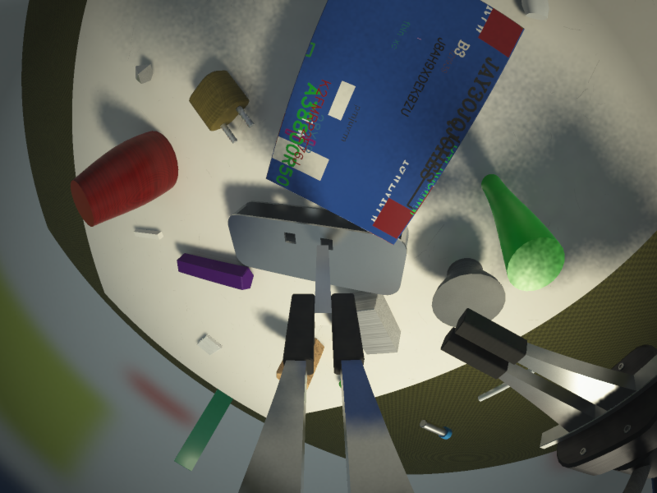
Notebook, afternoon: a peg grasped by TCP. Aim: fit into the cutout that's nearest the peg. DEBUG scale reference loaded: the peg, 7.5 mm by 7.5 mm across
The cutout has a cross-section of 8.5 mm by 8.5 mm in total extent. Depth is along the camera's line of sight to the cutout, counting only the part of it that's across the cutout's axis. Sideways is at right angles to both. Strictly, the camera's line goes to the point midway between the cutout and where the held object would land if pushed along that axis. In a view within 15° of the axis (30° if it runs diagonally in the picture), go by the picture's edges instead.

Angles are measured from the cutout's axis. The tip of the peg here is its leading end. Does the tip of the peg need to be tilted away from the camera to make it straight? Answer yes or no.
no

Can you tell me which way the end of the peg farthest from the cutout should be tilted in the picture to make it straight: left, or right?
Left

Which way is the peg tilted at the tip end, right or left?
Left
